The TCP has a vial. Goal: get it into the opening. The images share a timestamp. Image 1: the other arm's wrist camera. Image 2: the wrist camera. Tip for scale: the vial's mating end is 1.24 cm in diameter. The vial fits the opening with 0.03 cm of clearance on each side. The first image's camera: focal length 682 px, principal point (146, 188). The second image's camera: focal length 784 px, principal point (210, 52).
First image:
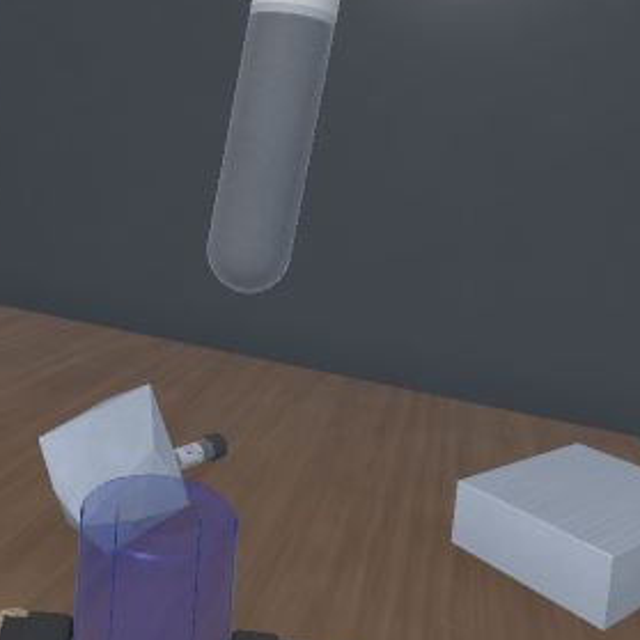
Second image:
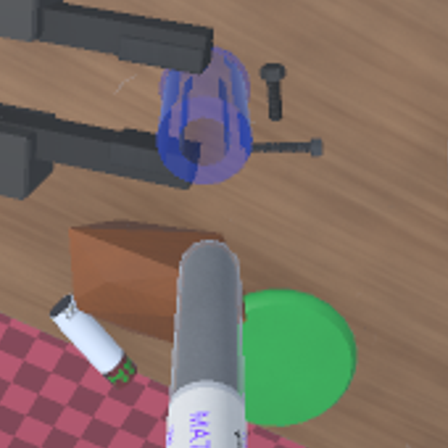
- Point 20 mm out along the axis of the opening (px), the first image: (167, 380)
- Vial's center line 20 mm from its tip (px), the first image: (265, 159)
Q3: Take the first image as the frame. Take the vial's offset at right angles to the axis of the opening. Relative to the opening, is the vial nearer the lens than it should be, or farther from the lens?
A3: Farther
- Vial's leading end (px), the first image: (241, 290)
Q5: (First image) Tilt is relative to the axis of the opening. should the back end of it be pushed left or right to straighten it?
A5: left
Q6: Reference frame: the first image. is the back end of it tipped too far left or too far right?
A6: right
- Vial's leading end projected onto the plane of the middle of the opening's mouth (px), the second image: (209, 180)
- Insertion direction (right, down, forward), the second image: [0.00, -0.29, 0.96]
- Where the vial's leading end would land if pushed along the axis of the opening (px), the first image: (226, 507)
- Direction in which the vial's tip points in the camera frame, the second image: [0.01, -0.40, 0.92]
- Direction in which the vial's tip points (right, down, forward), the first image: [-0.17, 0.98, 0.07]
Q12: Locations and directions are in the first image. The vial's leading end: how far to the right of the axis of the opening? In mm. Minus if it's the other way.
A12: 10.1
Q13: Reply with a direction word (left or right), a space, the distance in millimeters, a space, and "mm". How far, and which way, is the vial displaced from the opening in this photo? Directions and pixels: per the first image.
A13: right 10.1 mm
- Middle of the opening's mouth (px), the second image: (204, 142)
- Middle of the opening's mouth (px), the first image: (159, 510)
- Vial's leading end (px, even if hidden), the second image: (209, 252)
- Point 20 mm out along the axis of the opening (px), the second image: (204, 177)
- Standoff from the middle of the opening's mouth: 33.9 mm
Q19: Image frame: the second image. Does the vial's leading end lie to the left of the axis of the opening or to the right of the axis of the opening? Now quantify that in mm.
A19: 1.3 mm right
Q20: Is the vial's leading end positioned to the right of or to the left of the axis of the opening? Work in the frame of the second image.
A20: Right
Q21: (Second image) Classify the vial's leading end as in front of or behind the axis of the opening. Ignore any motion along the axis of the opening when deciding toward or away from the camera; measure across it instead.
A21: Behind
